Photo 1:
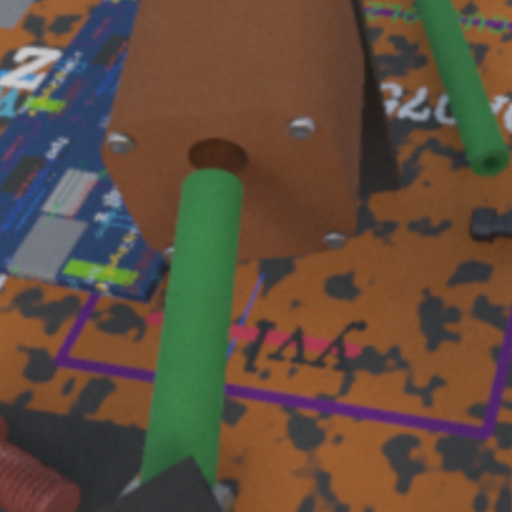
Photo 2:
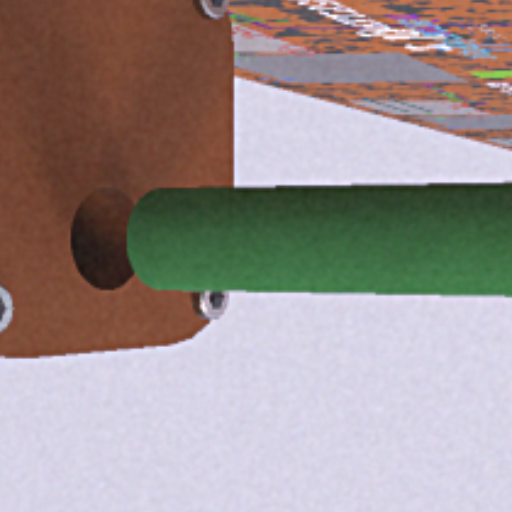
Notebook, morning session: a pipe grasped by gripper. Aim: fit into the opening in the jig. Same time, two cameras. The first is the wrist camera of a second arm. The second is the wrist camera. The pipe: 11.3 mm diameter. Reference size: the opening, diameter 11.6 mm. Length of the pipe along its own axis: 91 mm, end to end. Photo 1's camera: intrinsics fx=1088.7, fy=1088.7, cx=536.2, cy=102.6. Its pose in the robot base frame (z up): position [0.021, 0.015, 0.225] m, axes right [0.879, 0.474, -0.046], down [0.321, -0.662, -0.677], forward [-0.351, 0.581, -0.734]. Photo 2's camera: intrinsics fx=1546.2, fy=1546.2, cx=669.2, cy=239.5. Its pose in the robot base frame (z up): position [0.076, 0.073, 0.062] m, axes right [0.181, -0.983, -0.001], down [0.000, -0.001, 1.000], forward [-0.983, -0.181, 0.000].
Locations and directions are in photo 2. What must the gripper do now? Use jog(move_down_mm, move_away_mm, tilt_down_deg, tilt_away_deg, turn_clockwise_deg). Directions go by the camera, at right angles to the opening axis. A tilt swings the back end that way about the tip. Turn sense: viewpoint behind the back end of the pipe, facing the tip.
jog(0.0, 0.0, 0, 2, 0)
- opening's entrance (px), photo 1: (218, 157)
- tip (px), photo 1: (213, 188)
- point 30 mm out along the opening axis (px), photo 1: (197, 285)
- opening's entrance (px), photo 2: (108, 239)
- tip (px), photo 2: (163, 239)
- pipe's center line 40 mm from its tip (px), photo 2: (475, 239)
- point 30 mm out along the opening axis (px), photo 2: (334, 239)
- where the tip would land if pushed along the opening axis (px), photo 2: (108, 239)
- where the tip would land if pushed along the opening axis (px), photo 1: (218, 157)
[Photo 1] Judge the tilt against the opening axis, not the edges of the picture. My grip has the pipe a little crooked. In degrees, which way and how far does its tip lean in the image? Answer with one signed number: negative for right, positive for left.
2°
